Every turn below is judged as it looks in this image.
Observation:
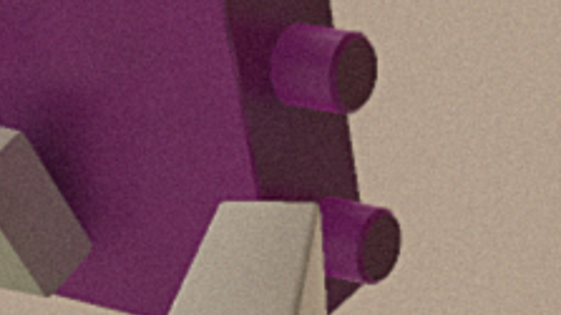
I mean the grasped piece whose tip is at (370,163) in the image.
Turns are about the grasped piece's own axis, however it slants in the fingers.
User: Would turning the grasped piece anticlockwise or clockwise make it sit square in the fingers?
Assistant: anticlockwise
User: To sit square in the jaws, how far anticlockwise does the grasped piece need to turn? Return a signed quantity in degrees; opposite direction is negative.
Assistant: +17
